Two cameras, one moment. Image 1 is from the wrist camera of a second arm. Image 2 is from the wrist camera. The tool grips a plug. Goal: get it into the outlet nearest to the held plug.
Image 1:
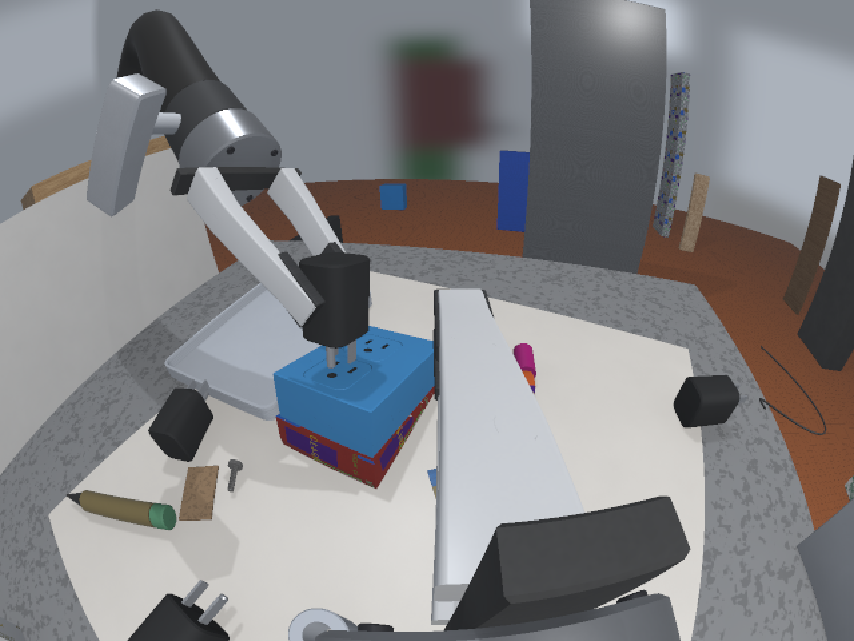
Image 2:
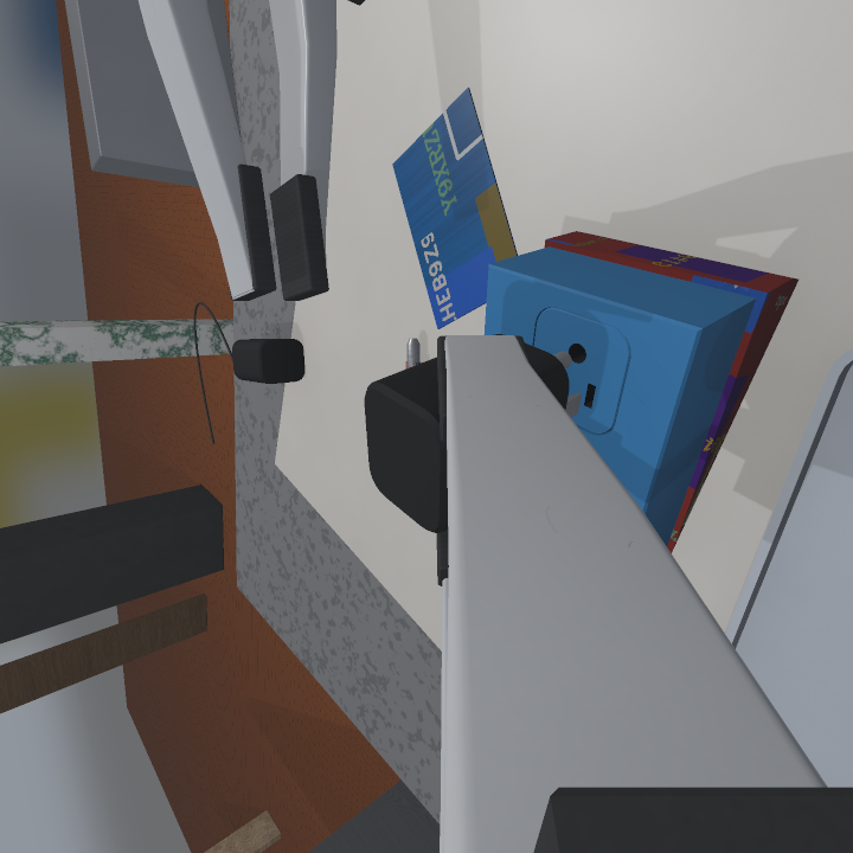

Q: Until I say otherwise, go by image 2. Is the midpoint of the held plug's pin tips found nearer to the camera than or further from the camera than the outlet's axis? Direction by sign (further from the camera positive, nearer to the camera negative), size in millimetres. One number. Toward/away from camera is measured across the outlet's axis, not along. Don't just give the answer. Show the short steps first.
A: Image 2: tip at [562, 378], outlet at [574, 372]
Image 1: tip at [337, 362], outlet at [338, 370]
Let g be the gap along the axis, d the offset away from image 2's camera, and s the offset downward in image 2
s ≈ 0.0 mm
In image 2 it looks 3.5 mm out along the axis: 0.64 g + 0.76 d = 3.5
In image 1 it looks 0.0 mm across the axis (right is positive): 1.0 d - 0.1 s = 0.0
Solving: g = 5.5 mm, d = 0.0 mm
Answer: 0.0
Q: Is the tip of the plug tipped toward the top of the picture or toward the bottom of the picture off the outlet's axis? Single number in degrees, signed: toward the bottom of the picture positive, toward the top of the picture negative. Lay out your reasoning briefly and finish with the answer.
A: Tip at [562, 378]
50 mm back along its center line: [428, 446]
If it were straight, that would be at [428, 446]
The difference has a component of 0.0 px toward the top of the picture
At about 4.38 px/mm, that's 0.0 / 4.38 = 0.0 mm
Its back end leans asin(0.0 / 50) = 0° that way
Answer: 0
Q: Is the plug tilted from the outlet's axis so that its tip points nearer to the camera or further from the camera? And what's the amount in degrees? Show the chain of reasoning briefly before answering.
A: If it were straight, the plug would be seen about 41° from end-on
It's seen about 41° from end-on
Its back end leans 41 - 41 = 0°
Answer: 0°
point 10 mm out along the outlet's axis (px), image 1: [337, 355]
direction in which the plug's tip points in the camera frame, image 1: [-0.07, 0.93, 0.36]
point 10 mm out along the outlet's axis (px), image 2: [552, 383]
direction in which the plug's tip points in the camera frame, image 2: [0.75, -0.36, 0.55]
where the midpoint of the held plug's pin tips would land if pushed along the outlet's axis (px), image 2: [574, 372]
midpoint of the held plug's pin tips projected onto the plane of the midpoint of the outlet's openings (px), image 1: [338, 370]
